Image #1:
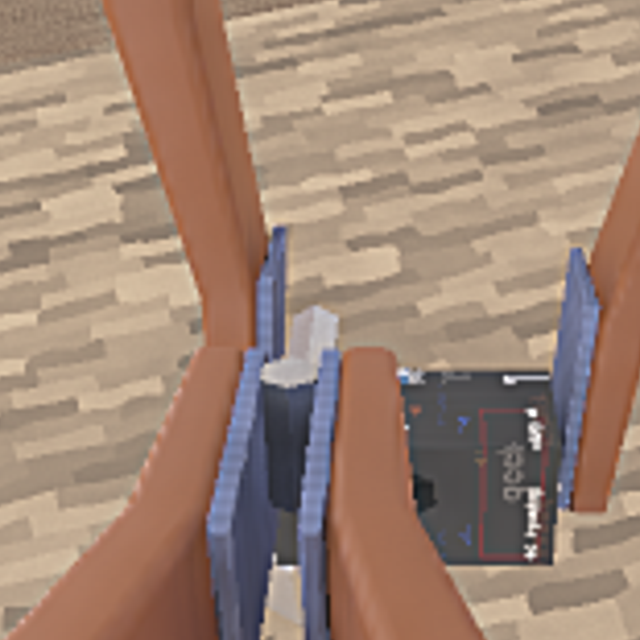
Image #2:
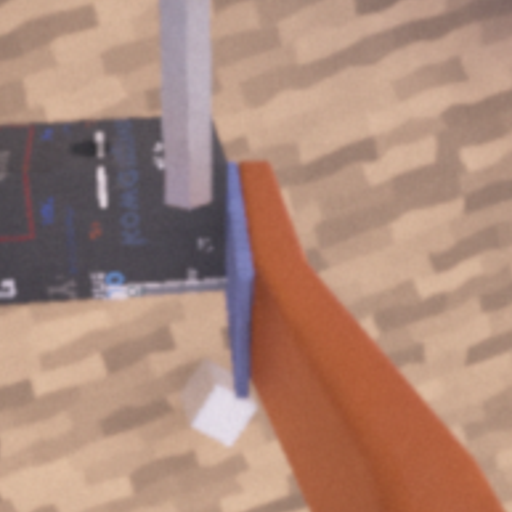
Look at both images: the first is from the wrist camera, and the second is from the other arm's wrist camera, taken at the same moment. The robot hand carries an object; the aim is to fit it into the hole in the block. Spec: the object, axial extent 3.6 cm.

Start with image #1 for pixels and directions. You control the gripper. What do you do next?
Move the object 14 mm right and 27 mm away from the camera. Then push it straight in.
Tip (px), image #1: (316, 326)
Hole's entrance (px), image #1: (414, 494)
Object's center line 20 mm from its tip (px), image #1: (304, 408)
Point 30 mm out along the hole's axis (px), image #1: (413, 635)
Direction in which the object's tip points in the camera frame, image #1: [-0.01, -0.56, 0.83]
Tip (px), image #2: (187, 199)
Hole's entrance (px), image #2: (90, 148)
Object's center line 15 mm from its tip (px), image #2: (185, 80)
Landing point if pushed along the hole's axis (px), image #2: (188, 230)
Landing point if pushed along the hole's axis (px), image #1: (318, 311)

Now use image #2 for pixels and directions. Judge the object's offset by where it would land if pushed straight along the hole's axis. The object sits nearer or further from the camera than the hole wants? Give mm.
Nearer, 27 mm.

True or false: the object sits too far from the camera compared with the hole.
False
